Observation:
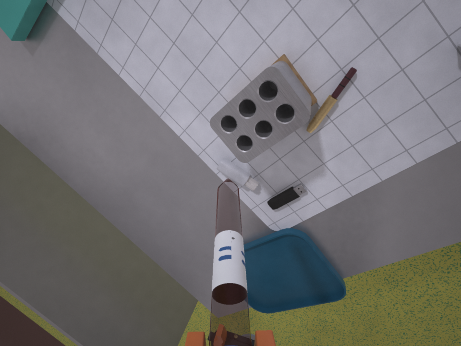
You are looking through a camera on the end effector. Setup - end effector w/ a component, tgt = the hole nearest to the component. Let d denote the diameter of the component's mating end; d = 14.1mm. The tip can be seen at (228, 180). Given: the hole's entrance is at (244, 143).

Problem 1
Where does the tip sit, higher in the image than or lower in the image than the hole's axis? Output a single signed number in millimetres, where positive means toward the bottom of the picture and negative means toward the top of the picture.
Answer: 3

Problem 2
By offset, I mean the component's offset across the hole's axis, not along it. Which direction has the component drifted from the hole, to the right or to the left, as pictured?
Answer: It has drifted to the right.

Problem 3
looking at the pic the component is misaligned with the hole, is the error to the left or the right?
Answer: to the right

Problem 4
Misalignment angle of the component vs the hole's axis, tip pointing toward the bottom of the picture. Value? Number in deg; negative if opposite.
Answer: -1

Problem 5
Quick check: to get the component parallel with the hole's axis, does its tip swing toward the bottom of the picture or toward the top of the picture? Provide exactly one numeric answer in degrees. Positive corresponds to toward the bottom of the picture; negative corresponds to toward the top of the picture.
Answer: 1

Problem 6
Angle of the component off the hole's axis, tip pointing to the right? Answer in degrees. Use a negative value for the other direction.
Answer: -19

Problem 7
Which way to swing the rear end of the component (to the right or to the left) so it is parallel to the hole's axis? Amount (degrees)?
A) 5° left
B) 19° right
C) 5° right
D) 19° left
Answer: D
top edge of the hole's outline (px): (244, 135)
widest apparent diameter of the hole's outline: 16 px
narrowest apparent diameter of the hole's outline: 15 px
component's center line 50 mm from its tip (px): (228, 232)
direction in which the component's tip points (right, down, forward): [-0.02, -0.51, 0.86]
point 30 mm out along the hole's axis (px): (234, 157)
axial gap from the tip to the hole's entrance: 62 mm
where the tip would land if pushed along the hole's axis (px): (249, 147)
